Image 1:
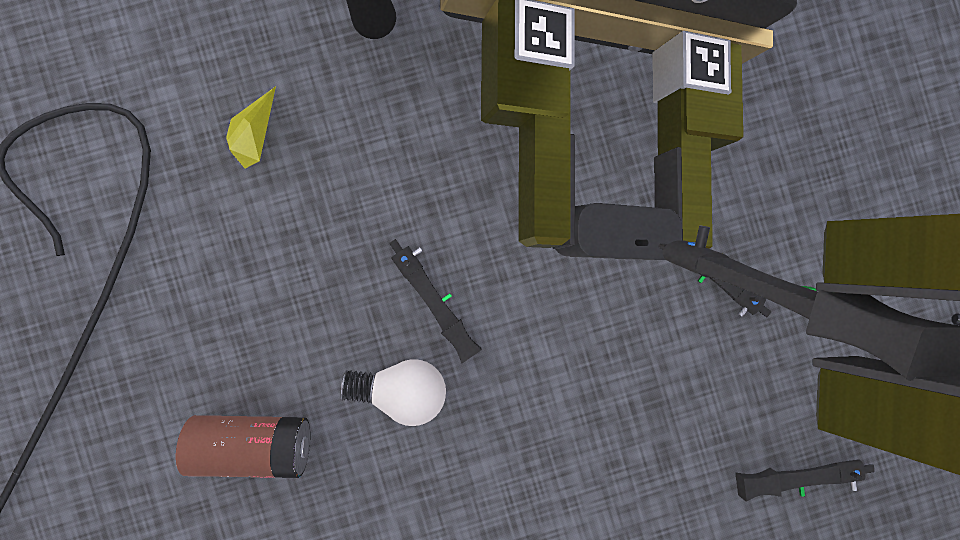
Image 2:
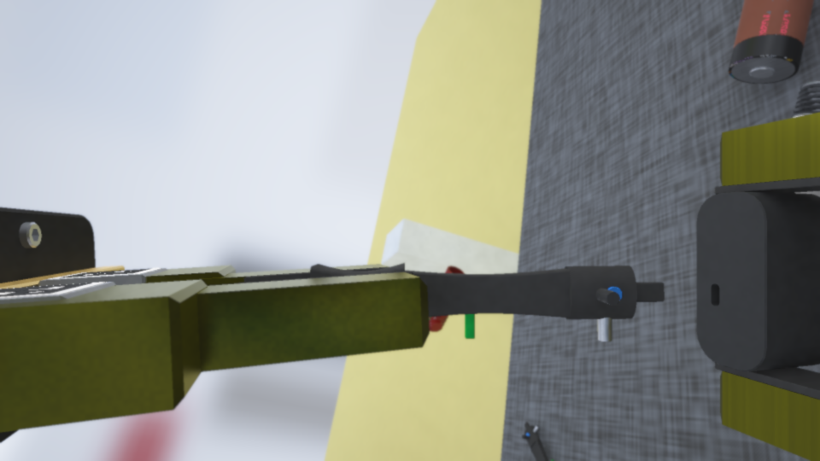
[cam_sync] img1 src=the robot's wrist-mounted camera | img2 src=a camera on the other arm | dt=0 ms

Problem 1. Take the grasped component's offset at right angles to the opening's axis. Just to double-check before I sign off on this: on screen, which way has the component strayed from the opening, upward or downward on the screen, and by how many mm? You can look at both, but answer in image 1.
Downward, 1.0 mm

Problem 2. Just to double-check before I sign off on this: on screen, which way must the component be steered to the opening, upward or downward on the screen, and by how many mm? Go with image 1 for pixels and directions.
Upward, 1.0 mm

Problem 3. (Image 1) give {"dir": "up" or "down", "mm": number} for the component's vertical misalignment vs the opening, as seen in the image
{"dir": "down", "mm": 1.0}

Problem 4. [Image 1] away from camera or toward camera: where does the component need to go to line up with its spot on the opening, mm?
away from camera, 0.9 mm

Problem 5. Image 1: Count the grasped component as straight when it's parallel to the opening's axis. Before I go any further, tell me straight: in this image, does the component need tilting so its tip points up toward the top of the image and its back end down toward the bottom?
No

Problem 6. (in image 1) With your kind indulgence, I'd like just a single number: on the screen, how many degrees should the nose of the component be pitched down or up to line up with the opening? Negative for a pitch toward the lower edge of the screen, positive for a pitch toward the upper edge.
-14.3°

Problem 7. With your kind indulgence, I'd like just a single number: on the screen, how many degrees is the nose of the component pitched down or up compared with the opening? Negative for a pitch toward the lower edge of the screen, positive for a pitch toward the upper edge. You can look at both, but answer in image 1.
+14.3°
